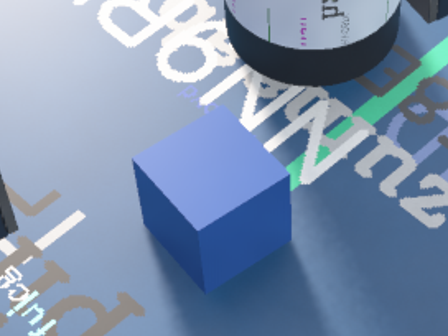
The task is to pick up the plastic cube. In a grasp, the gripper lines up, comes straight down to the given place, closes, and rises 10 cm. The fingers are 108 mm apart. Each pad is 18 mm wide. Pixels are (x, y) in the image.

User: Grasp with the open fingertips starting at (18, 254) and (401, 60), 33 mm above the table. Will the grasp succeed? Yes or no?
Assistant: No
